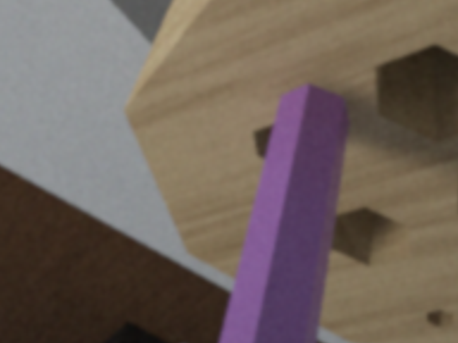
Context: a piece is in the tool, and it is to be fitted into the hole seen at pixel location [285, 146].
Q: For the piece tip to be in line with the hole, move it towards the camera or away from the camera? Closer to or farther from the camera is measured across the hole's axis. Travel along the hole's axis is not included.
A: away
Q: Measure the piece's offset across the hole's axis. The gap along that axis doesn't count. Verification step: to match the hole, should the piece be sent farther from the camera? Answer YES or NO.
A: YES
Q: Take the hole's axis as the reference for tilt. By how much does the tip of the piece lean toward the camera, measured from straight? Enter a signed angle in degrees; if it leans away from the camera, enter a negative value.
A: 3°
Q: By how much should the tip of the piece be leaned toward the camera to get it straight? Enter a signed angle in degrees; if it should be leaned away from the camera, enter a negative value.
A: -3°
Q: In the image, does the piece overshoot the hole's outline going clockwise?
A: No.
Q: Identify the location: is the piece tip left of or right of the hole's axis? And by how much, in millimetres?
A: right, 4.5 mm
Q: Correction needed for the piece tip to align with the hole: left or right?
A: left
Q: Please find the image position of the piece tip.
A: [315, 109]
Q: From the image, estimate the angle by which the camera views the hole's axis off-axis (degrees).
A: 50°
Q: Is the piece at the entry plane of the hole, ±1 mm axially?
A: yes
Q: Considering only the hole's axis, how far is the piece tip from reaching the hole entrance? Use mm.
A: 0.5 mm
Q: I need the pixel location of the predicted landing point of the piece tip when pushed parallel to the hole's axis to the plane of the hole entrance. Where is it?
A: [315, 107]
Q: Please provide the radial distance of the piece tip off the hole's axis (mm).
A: 14.0 mm
